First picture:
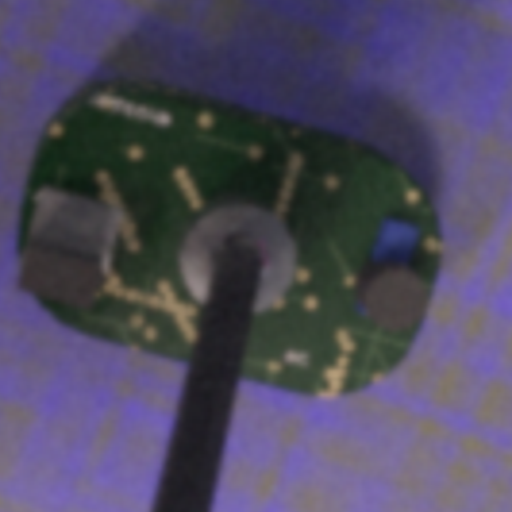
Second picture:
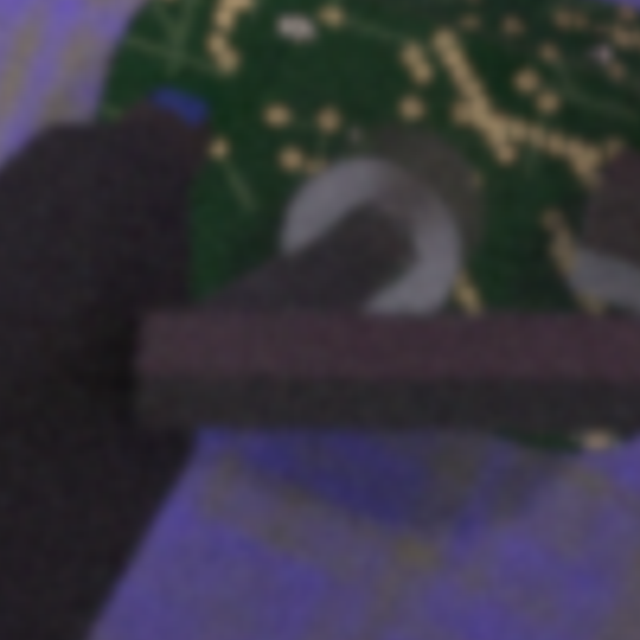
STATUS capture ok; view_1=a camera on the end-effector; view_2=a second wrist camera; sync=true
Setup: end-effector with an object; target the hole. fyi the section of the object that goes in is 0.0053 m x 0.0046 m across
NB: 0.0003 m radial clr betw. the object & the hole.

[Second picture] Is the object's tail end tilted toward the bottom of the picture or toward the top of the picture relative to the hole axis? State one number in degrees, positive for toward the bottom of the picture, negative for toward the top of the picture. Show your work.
Tip at (367, 253)
50 mm back along its center line: (292, 308)
If it were straight, that would be at (91, 607)
The difference has a component of 281.5 px toward the top of the picture
At about 18.44 px/mm, that's 281.5 / 18.44 = 15.3 mm
Its tail end leans asin(15.3 / 50) = 18° that way, so its tip points toward the bottom of the picture
=> -18
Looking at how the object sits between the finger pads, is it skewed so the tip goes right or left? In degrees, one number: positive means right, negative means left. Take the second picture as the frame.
-7
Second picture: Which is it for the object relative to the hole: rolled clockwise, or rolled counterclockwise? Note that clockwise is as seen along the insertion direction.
Counterclockwise
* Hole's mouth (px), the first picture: (239, 260)
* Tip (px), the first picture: (239, 261)
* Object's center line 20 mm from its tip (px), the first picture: (216, 360)
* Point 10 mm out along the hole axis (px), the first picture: (248, 279)
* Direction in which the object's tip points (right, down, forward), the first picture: [0.17, -0.48, 0.86]
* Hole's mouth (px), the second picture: (371, 246)
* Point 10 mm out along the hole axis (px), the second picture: (327, 302)
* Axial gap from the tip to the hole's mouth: 1.0 mm
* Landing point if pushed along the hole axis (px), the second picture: (371, 248)
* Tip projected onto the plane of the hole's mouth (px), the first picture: (238, 259)
